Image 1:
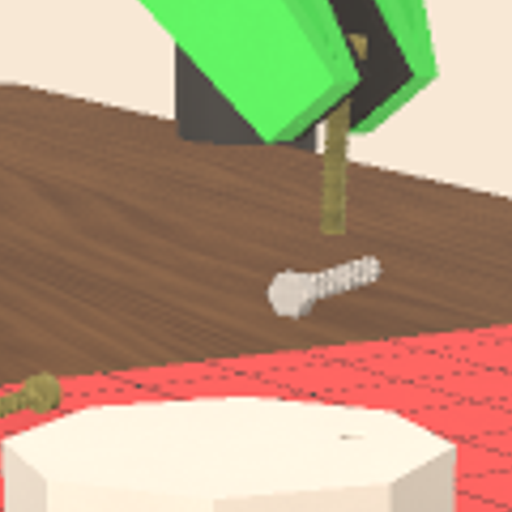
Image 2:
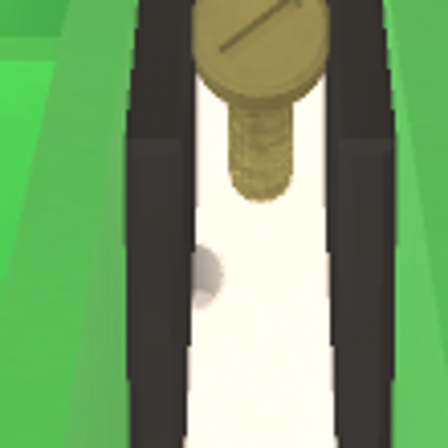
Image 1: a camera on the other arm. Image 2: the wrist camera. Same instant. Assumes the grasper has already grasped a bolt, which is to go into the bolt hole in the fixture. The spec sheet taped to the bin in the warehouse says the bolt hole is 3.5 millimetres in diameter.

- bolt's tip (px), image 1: [332, 232]
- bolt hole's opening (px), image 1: [352, 436]
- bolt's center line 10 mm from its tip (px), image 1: [336, 144]
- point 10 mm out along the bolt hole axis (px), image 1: [353, 352]
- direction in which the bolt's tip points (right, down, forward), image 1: [-0.07, 0.97, 0.25]
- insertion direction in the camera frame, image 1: [-0.03, 0.98, 0.22]
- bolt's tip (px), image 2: [260, 173]
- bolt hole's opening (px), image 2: [190, 274]
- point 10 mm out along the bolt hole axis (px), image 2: [185, 237]
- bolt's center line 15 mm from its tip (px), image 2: [260, 79]
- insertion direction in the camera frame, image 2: [0.00, 0.27, 0.96]
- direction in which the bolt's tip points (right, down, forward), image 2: [0.00, 0.31, 0.95]
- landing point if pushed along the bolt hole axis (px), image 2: [262, 273]
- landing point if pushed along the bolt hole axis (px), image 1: [331, 441]
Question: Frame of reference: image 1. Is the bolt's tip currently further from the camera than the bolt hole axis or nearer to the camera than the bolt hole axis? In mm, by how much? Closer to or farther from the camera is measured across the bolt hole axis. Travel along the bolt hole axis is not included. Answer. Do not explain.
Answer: 3 mm nearer
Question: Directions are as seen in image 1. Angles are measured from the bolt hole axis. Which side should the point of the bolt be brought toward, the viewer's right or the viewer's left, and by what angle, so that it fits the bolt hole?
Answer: The viewer's right, 2°
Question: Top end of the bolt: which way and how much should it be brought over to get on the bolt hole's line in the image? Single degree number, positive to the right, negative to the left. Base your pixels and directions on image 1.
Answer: -2°
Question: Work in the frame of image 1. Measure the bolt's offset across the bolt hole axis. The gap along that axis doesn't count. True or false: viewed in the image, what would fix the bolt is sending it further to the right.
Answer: True
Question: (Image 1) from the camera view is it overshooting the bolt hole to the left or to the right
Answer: to the left
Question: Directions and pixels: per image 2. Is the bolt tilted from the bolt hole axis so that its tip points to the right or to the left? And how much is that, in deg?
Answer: 0°
